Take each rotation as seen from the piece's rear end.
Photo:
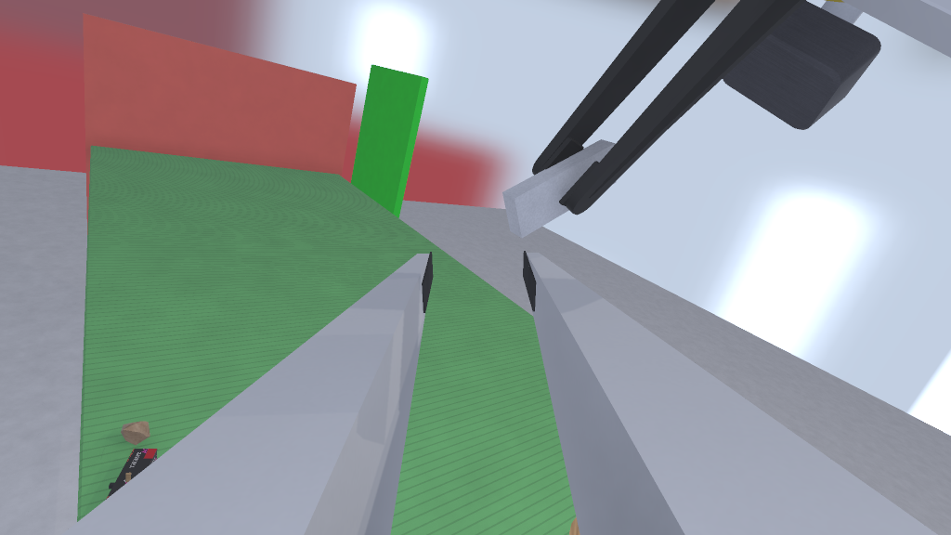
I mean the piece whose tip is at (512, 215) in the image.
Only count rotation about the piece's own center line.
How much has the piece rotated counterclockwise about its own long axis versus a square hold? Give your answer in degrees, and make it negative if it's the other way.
-26

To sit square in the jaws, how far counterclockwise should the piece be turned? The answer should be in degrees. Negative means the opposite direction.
26

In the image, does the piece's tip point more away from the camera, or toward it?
Toward
